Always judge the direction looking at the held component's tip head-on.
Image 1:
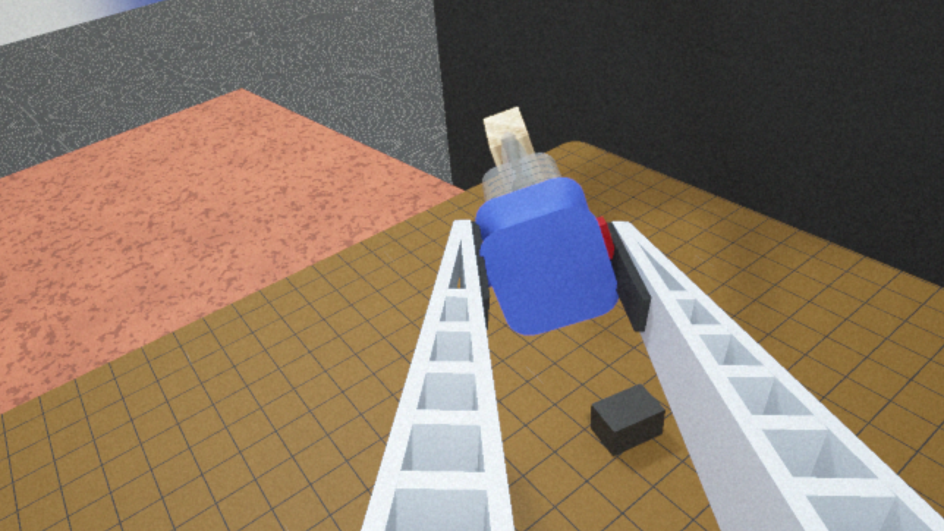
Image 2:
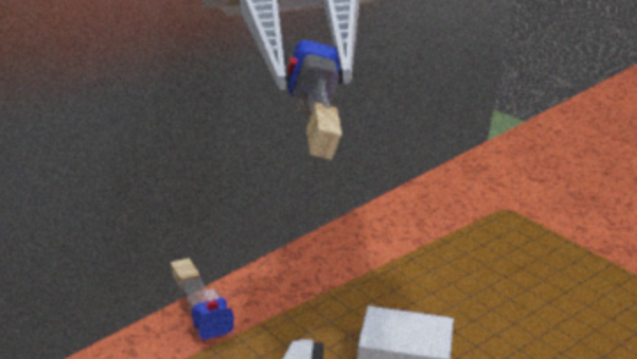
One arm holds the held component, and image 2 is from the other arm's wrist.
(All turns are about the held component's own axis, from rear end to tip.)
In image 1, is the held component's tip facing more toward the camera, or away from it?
away

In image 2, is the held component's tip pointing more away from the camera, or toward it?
toward

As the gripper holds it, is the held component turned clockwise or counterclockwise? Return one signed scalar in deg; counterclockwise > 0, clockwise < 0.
-22
